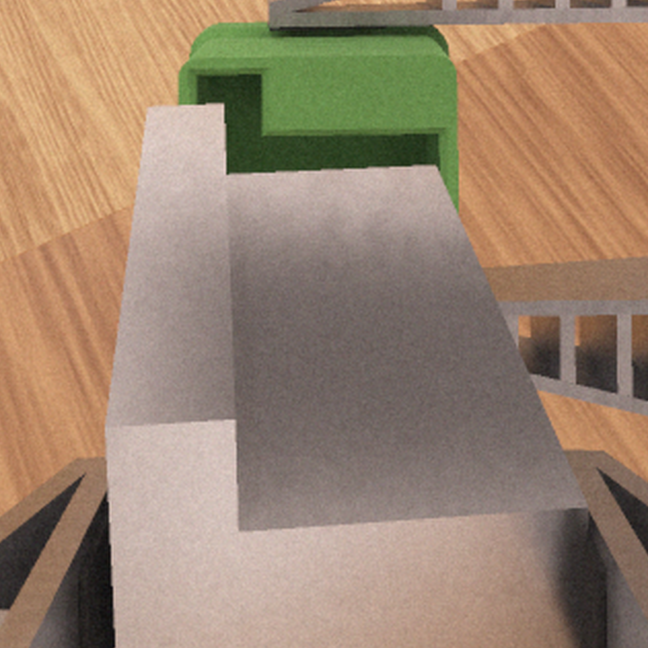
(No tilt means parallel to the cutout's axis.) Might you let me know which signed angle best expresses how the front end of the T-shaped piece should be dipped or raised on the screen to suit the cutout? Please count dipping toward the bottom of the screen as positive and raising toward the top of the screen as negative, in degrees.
+12°

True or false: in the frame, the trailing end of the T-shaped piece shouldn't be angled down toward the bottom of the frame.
True

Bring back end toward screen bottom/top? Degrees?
Toward screen top, 12°

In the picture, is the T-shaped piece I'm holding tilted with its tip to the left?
Yes

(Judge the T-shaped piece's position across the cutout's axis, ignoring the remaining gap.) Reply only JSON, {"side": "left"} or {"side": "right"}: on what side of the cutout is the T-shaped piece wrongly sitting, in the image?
{"side": "left"}

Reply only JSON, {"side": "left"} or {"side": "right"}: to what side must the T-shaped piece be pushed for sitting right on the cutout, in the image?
{"side": "right"}

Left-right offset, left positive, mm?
2.6 mm

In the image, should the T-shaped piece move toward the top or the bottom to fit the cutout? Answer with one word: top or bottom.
bottom

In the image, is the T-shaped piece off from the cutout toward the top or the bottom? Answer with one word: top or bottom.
top

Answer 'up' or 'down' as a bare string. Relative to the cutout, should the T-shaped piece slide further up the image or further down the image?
down
